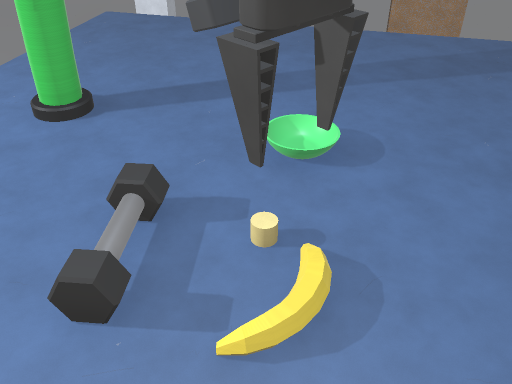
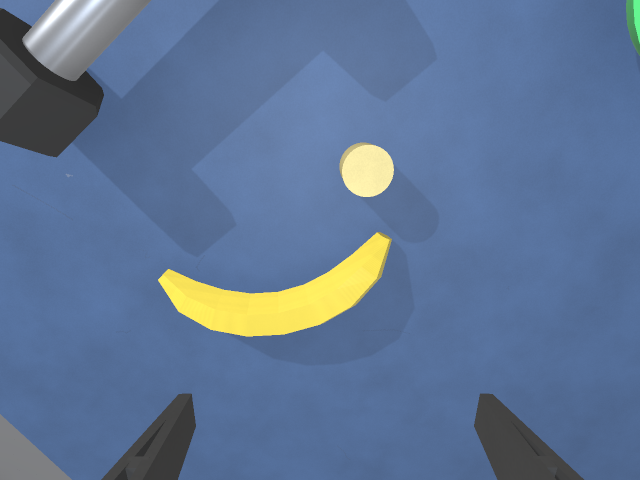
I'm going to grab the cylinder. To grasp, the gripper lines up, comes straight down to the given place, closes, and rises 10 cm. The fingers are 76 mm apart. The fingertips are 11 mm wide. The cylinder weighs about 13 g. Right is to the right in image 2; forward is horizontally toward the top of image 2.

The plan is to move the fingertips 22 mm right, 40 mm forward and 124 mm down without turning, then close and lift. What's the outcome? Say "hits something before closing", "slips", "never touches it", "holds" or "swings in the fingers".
holds

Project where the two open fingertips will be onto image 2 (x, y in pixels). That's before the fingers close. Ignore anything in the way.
(297, 184) and (430, 185)

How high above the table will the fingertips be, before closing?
15 mm
